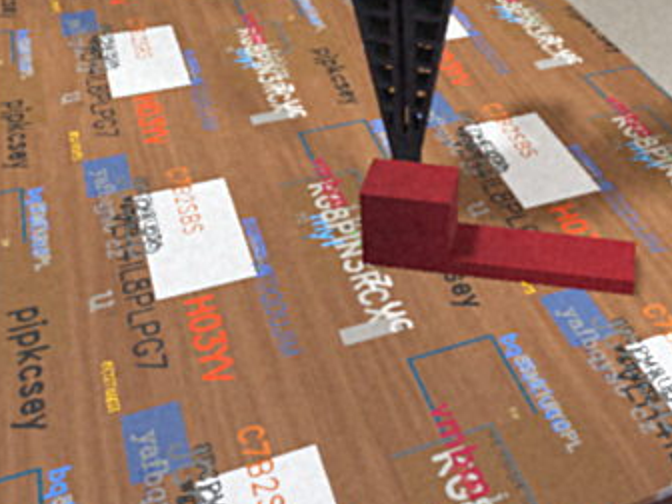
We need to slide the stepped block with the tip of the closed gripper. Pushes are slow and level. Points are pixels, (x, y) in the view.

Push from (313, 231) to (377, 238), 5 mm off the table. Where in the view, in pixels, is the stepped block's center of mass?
(451, 229)

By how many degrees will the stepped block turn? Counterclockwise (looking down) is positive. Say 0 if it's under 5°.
0
